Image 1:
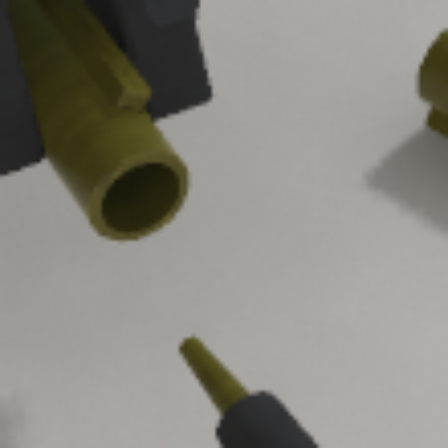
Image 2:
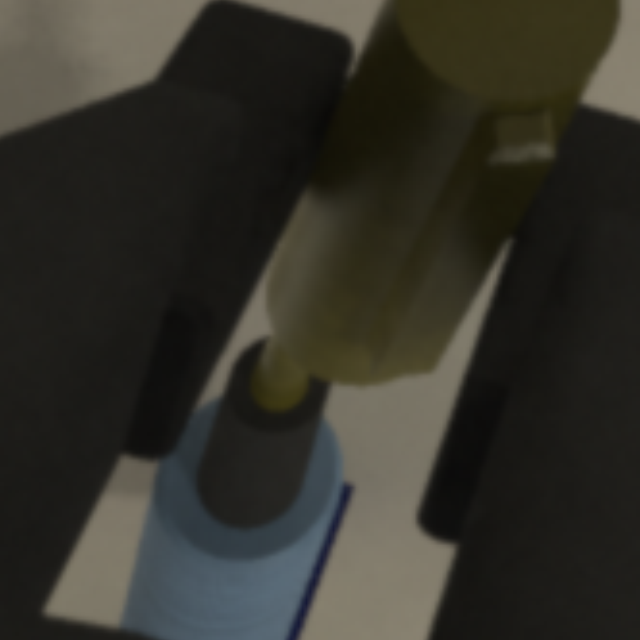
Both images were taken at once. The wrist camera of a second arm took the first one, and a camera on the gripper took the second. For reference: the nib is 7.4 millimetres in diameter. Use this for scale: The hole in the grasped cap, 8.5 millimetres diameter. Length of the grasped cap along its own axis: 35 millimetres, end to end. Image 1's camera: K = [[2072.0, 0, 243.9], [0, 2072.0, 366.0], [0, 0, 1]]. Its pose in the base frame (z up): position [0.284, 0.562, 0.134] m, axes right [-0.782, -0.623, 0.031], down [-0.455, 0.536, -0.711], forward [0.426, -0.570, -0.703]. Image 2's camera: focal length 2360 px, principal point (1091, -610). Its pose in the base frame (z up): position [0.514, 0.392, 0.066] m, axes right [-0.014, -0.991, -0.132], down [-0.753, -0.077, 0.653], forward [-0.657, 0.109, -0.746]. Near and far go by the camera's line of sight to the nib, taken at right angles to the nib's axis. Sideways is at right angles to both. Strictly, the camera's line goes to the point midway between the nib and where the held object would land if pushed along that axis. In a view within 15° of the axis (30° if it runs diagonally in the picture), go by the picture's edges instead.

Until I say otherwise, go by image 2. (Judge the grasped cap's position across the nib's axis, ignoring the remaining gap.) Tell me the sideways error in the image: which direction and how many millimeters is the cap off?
Right, 3.2 mm

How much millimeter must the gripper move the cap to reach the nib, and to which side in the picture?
3.2 mm to the left

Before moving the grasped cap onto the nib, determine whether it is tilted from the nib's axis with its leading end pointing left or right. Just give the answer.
left

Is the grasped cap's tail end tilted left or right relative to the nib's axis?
right

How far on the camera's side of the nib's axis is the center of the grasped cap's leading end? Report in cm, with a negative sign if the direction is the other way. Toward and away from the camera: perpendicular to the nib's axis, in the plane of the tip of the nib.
+0.50
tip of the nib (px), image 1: (189, 345)
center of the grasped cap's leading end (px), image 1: (140, 198)
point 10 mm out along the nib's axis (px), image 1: (139, 282)
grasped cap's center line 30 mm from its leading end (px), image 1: (22, 33)
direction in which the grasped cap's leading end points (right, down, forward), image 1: [0.45, 0.64, -0.62]
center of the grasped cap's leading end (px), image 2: (363, 292)
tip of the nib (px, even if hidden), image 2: (300, 313)
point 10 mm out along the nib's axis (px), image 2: (321, 244)
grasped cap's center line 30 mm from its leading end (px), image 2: (484, 47)
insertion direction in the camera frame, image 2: [-0.35, 0.67, 0.65]
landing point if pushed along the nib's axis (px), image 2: (325, 402)
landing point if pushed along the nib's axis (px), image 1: (222, 296)
